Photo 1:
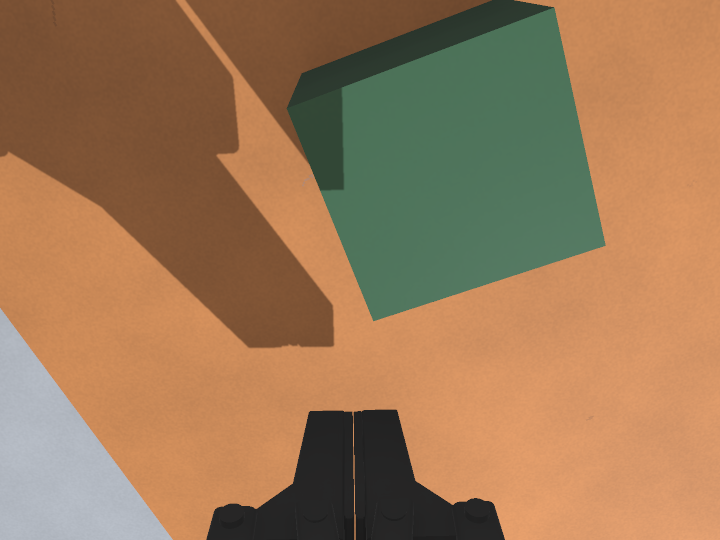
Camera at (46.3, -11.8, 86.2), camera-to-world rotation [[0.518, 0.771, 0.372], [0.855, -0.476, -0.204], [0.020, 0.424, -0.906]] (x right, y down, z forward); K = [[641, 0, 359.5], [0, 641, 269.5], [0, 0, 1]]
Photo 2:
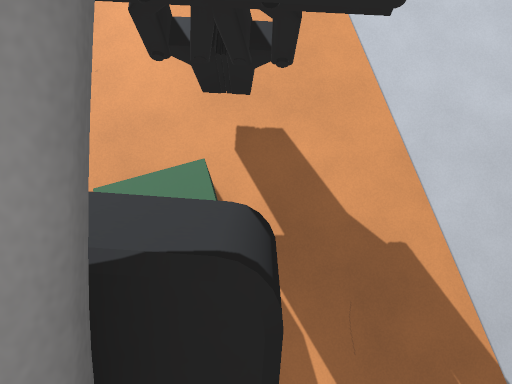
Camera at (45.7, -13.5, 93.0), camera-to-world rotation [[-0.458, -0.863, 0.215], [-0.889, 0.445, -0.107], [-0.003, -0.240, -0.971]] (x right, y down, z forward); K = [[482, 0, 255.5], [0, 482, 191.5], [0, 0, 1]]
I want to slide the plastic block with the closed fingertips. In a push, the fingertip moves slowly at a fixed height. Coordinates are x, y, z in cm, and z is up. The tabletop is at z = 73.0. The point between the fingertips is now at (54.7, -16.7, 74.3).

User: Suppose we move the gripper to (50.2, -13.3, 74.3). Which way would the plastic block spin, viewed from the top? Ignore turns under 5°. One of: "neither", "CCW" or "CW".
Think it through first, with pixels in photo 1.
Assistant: The push goes from (353, 430) to (387, 200).
In photo 1, it goes mostly up.
The center of mass is at (439, 151). Projected to the push's height, it's at (436, 145).
The push's line passes left of the center of mass.
Pushing up, left of the center of mass, turns it clockwise.
Answer: CW

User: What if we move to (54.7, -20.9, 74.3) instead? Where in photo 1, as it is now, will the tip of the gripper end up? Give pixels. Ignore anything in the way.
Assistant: (209, 502)

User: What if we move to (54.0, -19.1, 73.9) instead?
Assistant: (253, 442)

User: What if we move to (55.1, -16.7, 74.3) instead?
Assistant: (363, 443)
